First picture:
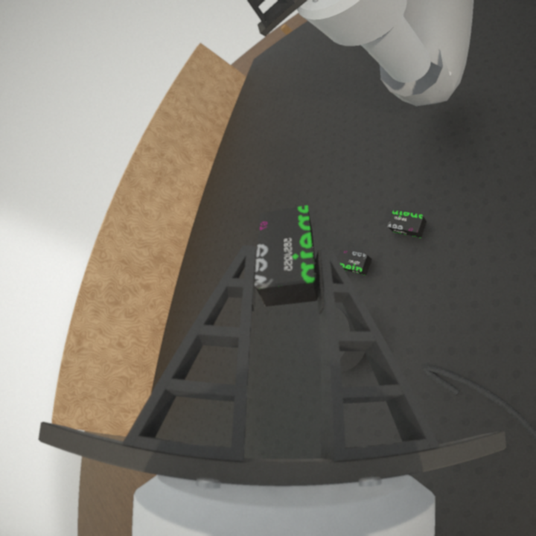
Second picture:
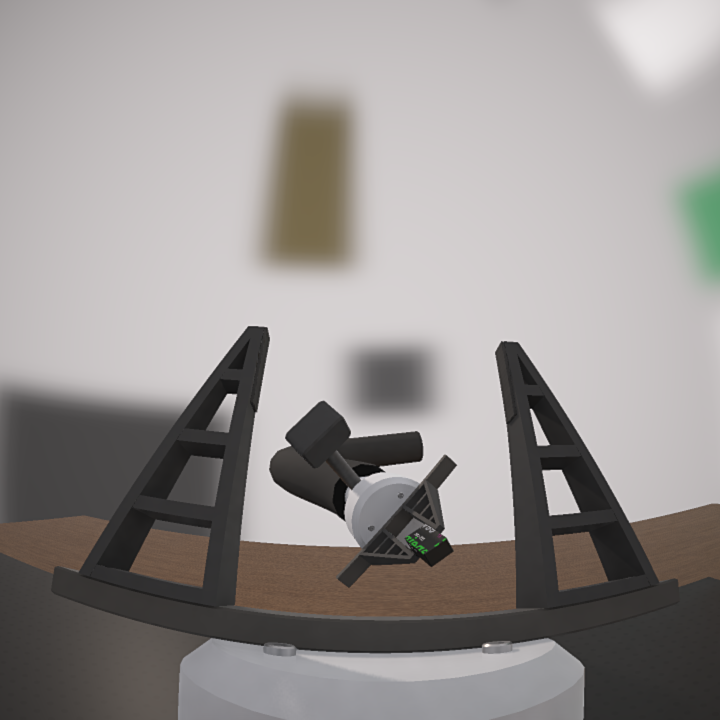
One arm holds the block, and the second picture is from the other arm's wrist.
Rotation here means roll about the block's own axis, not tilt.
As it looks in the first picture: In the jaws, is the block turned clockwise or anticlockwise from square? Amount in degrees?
Anticlockwise, 17°
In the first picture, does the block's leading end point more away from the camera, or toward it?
Away
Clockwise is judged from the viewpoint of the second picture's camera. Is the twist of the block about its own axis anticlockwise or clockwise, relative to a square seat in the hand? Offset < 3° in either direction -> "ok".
Clockwise
